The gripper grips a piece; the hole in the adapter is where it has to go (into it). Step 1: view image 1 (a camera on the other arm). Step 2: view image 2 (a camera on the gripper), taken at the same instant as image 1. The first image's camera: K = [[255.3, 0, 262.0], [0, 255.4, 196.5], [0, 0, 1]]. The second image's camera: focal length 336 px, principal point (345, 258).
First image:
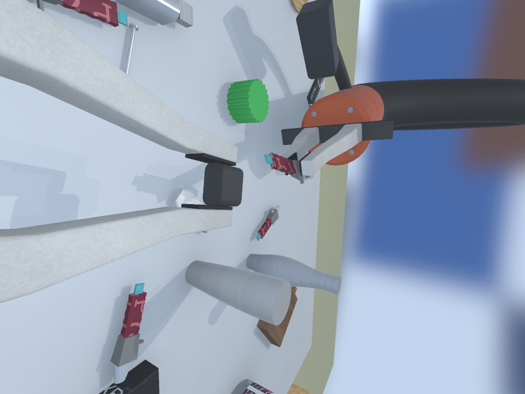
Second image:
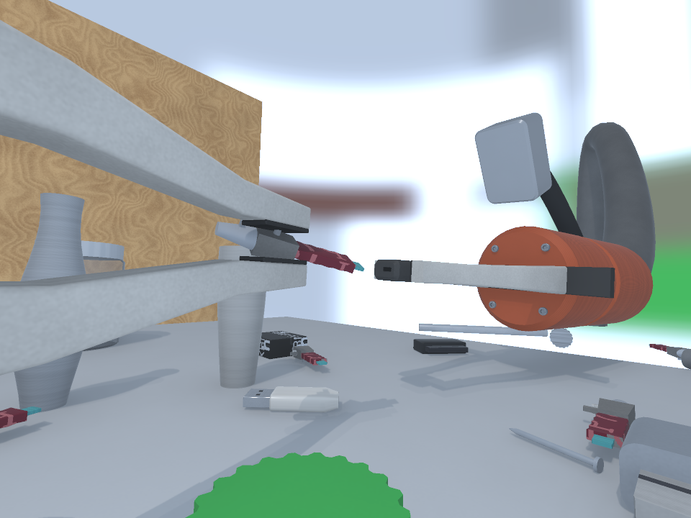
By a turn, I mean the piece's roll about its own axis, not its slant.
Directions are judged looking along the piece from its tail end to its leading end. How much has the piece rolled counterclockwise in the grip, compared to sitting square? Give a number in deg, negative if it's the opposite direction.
-25.1

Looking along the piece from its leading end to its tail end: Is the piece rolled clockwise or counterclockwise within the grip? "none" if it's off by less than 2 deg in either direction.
counterclockwise
